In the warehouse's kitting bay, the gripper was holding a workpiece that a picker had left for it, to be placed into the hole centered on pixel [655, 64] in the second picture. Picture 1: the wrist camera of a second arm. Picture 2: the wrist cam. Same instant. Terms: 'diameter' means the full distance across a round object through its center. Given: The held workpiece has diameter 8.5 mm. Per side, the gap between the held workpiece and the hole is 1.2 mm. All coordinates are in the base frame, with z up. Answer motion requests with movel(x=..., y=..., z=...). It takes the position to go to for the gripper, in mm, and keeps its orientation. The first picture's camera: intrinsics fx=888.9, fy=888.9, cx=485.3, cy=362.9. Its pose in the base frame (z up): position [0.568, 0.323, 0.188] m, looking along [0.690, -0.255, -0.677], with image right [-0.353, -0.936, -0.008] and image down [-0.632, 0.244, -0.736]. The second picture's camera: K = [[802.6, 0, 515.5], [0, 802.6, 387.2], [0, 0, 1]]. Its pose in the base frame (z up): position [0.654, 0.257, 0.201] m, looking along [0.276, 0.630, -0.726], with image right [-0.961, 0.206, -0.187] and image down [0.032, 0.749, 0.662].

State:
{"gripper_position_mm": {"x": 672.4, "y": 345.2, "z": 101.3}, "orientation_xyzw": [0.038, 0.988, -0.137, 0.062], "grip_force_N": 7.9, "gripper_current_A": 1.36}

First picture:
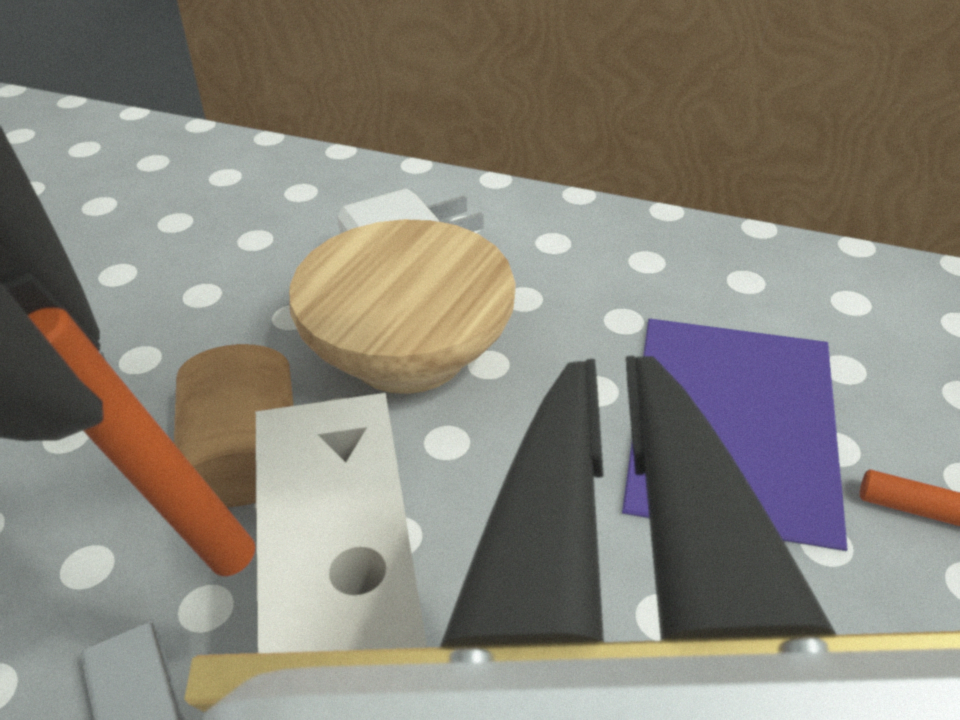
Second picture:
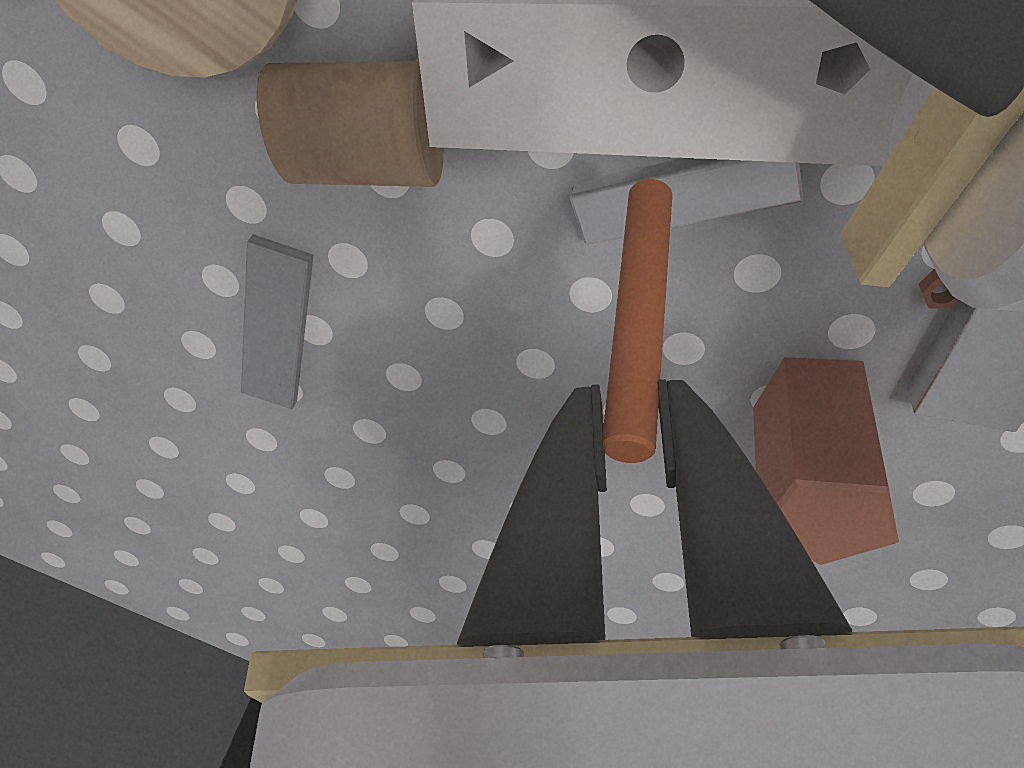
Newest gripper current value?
1.36 A

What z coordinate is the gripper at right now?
101.3 mm

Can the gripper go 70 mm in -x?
movel(x=602.4, y=345.2, z=101.3)

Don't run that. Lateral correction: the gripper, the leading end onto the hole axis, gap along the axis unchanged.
movel(x=670.2, y=324.7, z=101.3)
